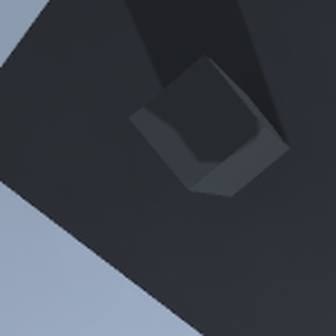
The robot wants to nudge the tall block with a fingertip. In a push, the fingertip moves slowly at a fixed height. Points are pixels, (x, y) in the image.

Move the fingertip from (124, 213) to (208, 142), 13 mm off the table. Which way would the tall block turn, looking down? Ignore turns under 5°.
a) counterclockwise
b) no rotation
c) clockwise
c
